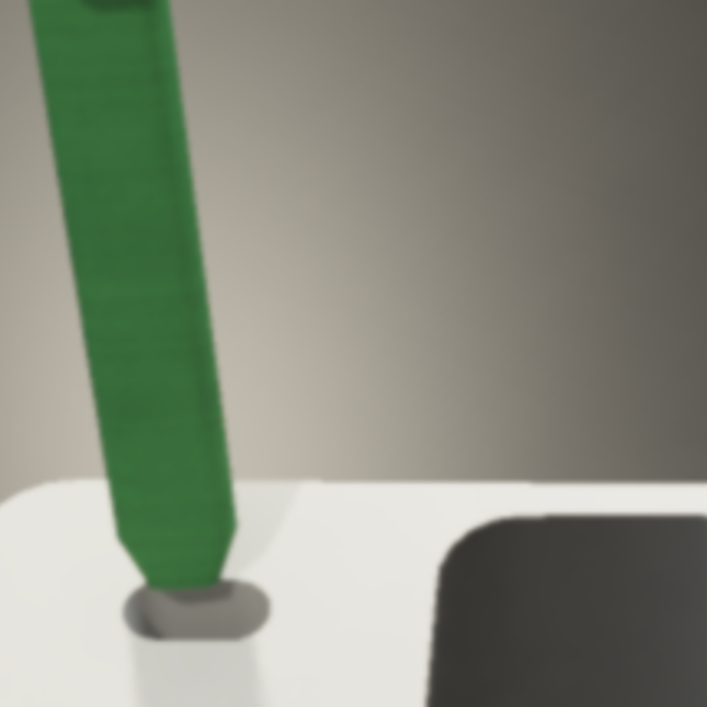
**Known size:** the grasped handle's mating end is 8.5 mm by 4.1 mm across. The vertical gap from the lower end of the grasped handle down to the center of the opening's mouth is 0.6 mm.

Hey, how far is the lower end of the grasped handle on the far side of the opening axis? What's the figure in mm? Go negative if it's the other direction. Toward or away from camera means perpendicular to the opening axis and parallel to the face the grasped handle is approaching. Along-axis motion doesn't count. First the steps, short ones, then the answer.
Bottom at (184, 581), opening at (196, 609)
Gap along the axis ≈ 0.6 mm
Pushed straight in, it lands at (185, 587)
Its miss has a component of 23.9 px to the far side
Scale that way ≈ 10.34 px/mm
Offset = 23.9 / 10.34 = 2.3 mm
=> 2.3

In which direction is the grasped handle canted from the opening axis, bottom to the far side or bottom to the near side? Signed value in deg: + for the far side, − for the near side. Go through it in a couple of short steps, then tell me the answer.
Bottom at (184, 581)
30 mm back along its center line: (122, 159)
If it were straight, that would be at (132, 232)
The difference has a component of 92.9 px to the far side
At about 10.07 px/mm, that's 92.9 / 10.07 = 9.2 mm
Its top leans asin(9.2 / 30) = 18° that way, so its bottom points to the near side
=> -18

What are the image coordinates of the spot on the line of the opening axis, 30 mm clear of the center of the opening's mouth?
(146, 263)

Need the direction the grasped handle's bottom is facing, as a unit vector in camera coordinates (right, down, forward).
[0.04, 0.83, 0.56]

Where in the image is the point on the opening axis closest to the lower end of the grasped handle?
(196, 603)
